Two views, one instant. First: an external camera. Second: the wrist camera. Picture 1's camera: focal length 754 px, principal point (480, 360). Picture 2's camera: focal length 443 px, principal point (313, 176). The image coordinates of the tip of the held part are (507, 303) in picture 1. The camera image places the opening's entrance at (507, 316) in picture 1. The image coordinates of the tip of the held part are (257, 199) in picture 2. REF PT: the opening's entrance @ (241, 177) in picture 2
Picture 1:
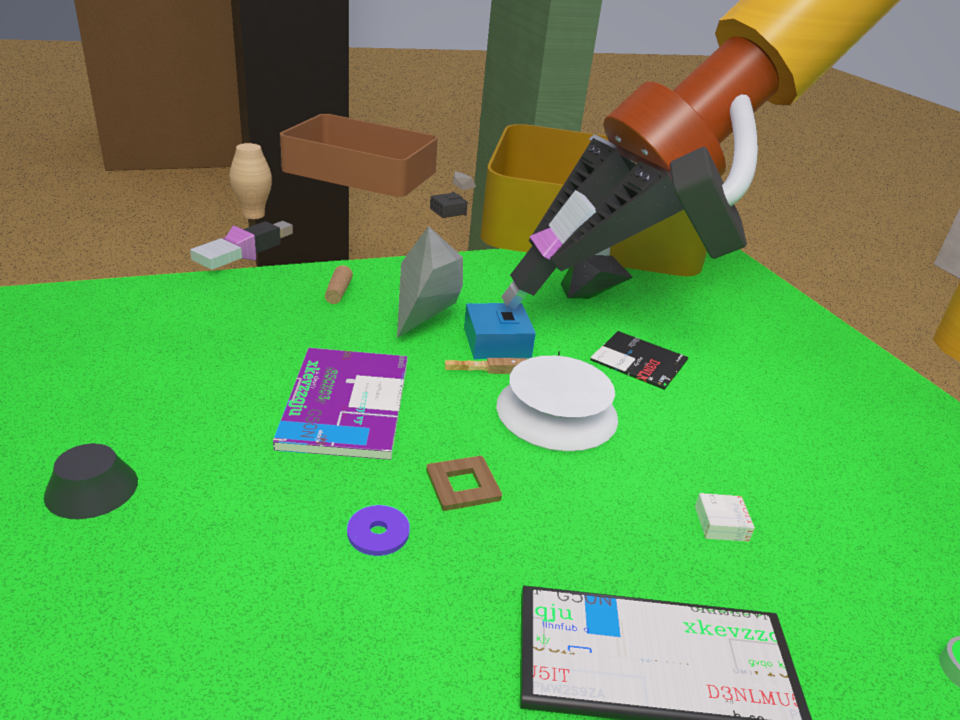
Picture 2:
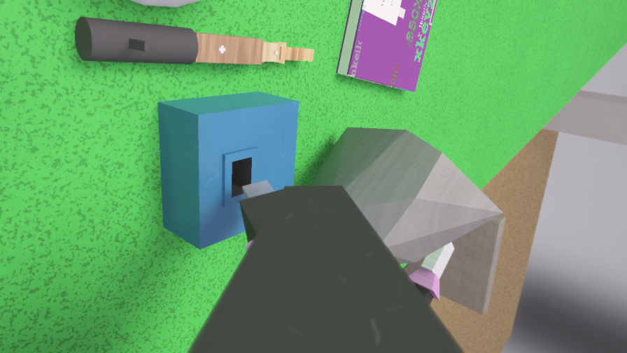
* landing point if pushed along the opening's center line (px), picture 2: (241, 192)

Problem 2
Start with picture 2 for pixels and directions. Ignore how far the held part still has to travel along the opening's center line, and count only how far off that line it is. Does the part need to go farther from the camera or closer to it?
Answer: Closer to the camera, by 3 mm.

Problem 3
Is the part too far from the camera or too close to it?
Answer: Too far from the camera, by 3 mm.

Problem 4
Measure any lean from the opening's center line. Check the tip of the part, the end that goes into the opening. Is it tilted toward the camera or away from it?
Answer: Away from it

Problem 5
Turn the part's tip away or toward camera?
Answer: toward
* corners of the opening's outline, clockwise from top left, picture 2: (231, 161), (252, 156), (251, 191), (231, 197)
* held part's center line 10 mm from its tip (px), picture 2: (264, 211)
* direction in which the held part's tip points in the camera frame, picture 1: [-0.57, 0.71, 0.40]
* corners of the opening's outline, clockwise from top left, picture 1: (500, 311), (511, 311), (515, 320), (503, 320)
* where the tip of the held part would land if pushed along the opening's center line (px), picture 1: (506, 312)

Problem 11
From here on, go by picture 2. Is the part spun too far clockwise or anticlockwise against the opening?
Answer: anticlockwise

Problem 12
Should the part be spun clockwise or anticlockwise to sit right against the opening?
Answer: clockwise
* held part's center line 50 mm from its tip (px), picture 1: (549, 250)
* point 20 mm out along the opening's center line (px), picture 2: (285, 195)

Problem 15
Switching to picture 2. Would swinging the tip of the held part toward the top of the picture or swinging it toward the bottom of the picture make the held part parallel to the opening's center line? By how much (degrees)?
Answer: down, 13.0°

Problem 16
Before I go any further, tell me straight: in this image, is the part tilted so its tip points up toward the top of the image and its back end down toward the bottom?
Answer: Yes
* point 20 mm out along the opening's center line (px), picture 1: (511, 292)

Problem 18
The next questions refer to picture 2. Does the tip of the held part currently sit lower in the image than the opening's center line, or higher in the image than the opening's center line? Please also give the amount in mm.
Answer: lower, 5 mm

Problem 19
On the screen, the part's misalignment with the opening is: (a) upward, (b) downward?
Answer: (b) downward

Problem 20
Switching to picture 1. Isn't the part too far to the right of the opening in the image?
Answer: No

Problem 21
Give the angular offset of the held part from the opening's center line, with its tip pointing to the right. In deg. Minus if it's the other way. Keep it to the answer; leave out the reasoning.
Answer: -28.9

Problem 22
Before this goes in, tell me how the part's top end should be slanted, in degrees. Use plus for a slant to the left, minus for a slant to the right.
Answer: +28.9°

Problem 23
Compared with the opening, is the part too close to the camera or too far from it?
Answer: Too far
